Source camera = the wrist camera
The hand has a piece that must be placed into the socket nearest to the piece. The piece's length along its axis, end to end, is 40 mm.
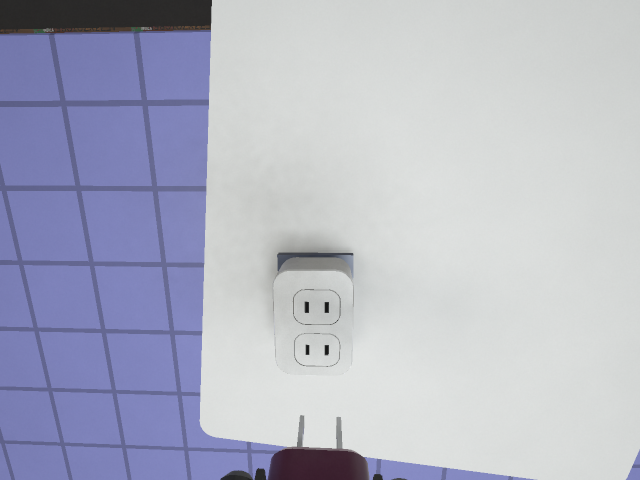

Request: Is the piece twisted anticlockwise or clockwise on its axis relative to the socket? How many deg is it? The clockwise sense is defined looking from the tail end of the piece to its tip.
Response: clockwise, 2 degrees
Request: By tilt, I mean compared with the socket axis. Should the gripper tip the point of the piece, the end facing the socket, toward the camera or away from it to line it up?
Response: Away from it
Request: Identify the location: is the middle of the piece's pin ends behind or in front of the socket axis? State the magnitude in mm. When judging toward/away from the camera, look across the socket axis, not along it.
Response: behind, 3 mm
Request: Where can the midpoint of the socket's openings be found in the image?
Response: [316, 307]
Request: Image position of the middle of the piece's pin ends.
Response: [320, 421]
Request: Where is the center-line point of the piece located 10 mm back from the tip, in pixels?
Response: [319, 451]
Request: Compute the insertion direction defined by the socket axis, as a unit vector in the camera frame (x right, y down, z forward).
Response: [0.04, -0.21, 0.98]
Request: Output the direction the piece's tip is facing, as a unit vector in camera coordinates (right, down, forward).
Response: [0.03, -0.36, 0.93]
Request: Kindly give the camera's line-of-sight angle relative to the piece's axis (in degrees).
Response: 54 degrees
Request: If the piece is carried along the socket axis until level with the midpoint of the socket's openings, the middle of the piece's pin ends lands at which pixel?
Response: [325, 311]
